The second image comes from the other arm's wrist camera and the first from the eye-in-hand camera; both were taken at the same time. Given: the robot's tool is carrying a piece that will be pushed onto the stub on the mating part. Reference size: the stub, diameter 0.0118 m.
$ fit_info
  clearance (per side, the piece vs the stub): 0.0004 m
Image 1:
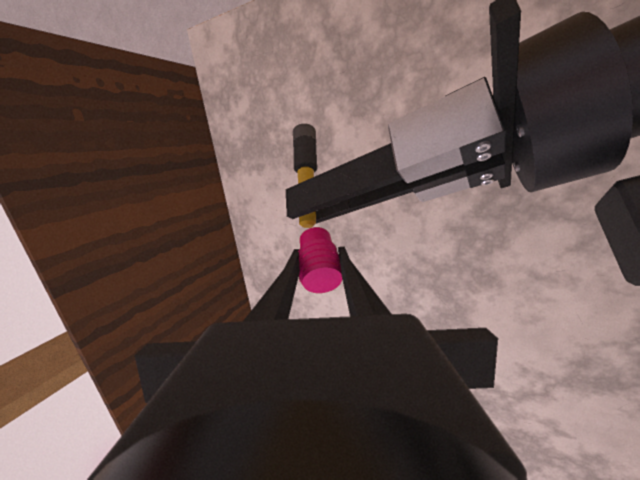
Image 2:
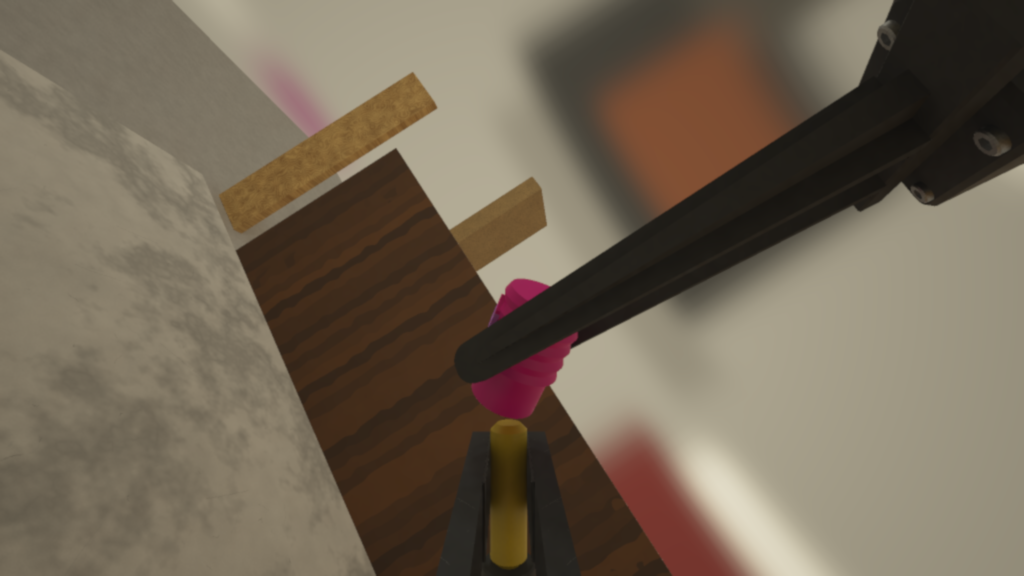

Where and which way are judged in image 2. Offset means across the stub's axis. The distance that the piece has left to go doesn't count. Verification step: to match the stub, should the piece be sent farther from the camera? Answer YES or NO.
YES
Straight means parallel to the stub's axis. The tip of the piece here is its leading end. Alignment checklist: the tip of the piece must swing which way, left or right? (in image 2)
right
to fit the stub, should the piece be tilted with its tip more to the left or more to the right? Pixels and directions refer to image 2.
right
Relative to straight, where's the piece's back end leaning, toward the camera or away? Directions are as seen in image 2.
It's leaning toward the camera.
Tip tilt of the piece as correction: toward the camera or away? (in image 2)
As correction, the tip should be tilted 23° toward the camera.
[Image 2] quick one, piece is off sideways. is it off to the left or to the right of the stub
to the left
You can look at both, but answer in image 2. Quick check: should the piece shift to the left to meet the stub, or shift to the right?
It should shift to the right.
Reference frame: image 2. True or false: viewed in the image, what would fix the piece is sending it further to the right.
True
